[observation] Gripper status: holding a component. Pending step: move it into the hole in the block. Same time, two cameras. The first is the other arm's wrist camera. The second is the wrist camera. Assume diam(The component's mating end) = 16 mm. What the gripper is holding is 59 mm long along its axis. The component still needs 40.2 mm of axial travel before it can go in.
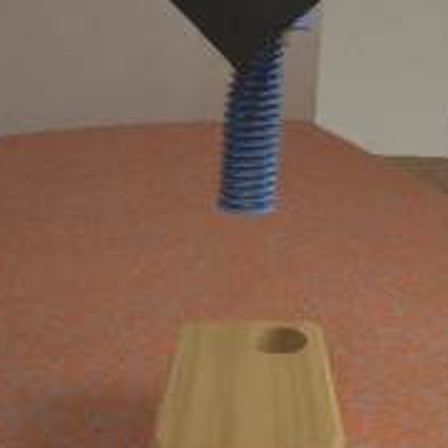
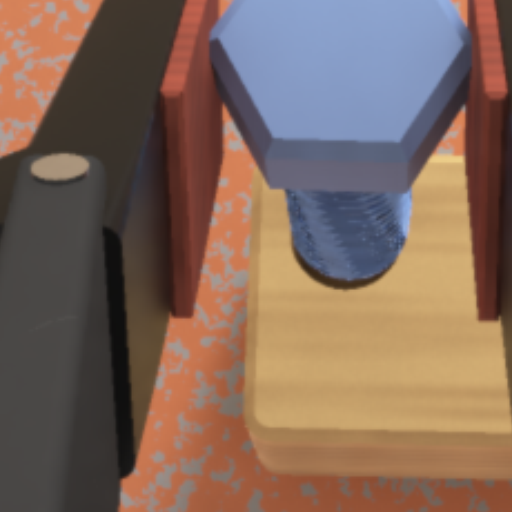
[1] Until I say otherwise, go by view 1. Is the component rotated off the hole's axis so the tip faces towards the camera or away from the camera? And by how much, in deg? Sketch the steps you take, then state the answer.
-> If it were straight, the component would be seen about 76° from end-on
It's seen about 76° from end-on
Its back end leans 76 - 76 = 0°
=> 0°

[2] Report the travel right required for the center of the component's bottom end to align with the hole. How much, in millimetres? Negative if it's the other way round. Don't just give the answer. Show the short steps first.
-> Tip at (245,208), hole at (278,340)
Gap along the axis ≈ 40.2 mm
Pushed straight in, it lands at (245,342)
Its miss has a component of 32.8 px left
Scale that way ≈ 3.38 px/mm
Offset = 32.8 / 3.38 = 9.7 mm
=> 9.7

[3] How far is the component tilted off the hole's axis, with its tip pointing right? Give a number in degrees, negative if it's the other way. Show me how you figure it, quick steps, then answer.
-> Tip at (245,208)
30 mm back along its center line: (254,96)
If it were straight, that would be at (248,96)
The difference has a component of 5.4 px right
At about 3.9 px/mm, that's 5.4 / 3.9 = 1.4 mm
Its back end leans asin(1.4 / 30) = 3° that way, so its tip points left
=> -3
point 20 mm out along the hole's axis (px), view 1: (279,276)
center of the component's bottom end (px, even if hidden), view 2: (350,225)
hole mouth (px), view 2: (346,235)
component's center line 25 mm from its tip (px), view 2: (346,158)
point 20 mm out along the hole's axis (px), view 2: (344,198)
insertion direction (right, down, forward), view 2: [0.04, 0.35, 0.94]
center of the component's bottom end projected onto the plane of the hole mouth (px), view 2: (352,296)
